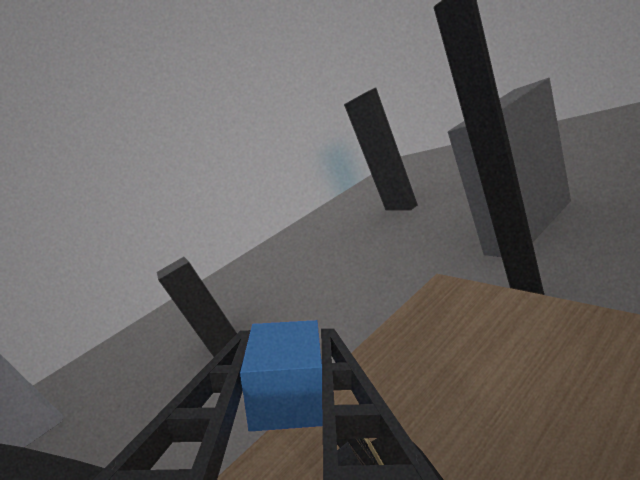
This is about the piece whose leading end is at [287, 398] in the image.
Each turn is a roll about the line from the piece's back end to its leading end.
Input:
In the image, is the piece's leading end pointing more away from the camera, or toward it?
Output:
away
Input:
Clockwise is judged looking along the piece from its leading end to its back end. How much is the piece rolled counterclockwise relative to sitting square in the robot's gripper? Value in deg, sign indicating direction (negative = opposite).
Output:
-3
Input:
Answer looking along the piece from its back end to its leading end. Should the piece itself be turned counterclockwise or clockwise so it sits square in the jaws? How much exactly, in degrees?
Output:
clockwise, 3 deg
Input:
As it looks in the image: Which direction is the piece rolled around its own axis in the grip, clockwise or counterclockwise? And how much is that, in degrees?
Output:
counterclockwise, 3 deg
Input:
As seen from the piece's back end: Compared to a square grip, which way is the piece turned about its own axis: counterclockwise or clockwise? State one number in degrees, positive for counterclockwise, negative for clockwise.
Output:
3
